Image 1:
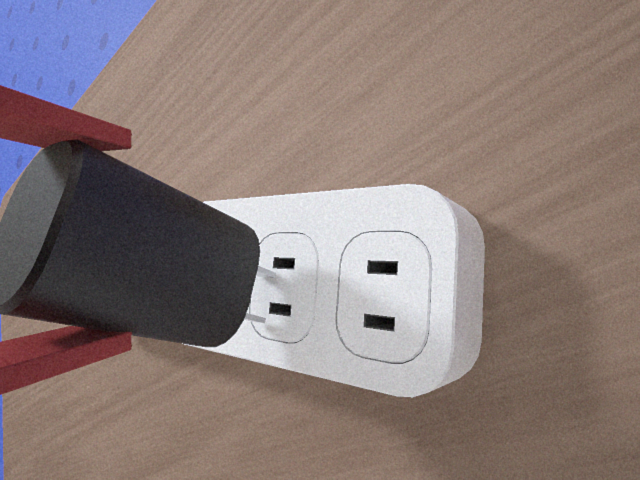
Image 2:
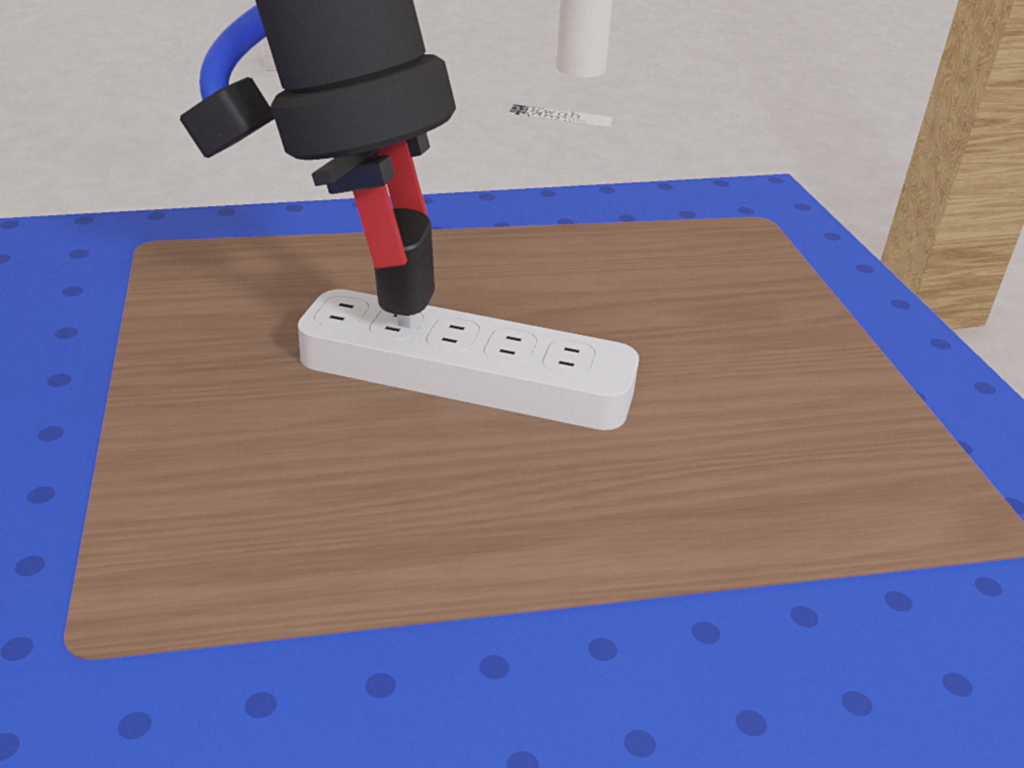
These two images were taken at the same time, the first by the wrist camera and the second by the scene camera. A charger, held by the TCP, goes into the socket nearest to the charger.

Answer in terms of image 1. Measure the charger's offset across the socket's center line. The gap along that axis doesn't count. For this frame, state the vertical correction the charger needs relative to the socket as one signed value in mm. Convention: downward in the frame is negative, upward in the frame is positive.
+3 mm
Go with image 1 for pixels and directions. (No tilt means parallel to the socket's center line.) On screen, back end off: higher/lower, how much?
Higher, 12°
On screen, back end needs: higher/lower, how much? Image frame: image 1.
Lower, 12°
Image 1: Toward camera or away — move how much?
5 mm toward the camera.
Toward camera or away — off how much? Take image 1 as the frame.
5 mm away from the camera.
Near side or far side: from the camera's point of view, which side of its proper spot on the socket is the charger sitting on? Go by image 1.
Far side
